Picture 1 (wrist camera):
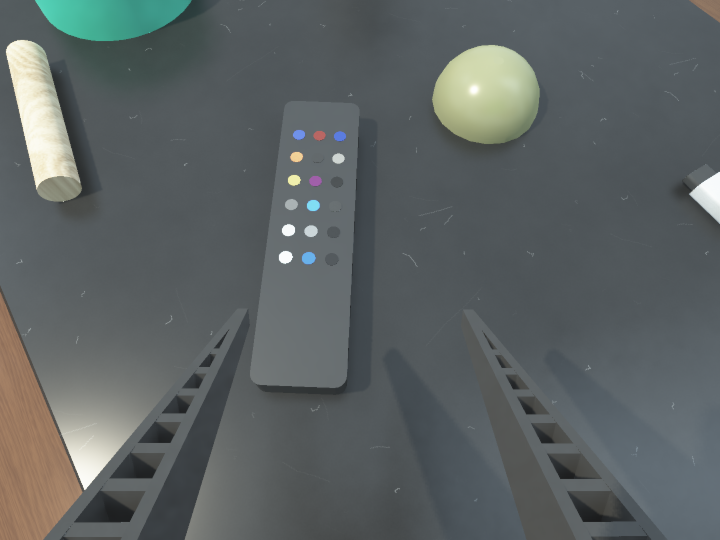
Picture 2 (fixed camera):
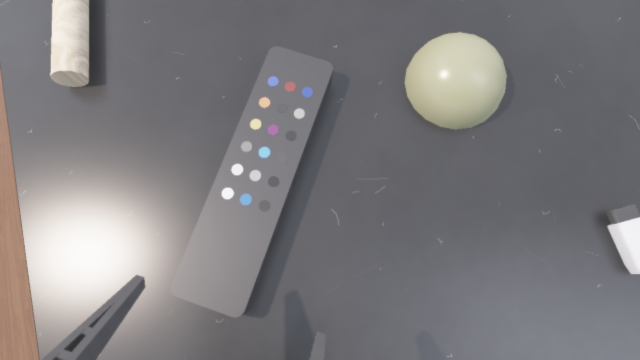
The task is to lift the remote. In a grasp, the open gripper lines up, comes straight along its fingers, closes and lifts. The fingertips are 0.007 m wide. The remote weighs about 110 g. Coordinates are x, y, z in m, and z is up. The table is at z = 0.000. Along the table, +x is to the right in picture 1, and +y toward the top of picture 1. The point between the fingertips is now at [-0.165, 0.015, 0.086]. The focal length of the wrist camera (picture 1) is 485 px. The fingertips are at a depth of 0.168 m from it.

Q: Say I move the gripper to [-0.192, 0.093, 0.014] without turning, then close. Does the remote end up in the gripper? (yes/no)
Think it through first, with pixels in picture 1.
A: Open fingertips: [236, 222] and [371, 223]
Their height above the table: 0.014 m
Way in: clear.
The fingers overlap it by 0.011 m from their tips.
Width at the pads: 0.045 m
Once gripped, the pads press on it head-on.
Weight: about 110 g
Center of mass: [312, 233]
The pads can hold that.
Answer: yes

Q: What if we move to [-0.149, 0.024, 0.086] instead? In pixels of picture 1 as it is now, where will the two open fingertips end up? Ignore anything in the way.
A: [296, 292] and [504, 293]

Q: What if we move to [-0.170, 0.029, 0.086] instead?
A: [236, 278] and [442, 279]

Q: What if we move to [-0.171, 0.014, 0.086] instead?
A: [229, 319] and [443, 320]

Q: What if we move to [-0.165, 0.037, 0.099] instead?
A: [247, 240] and [464, 241]
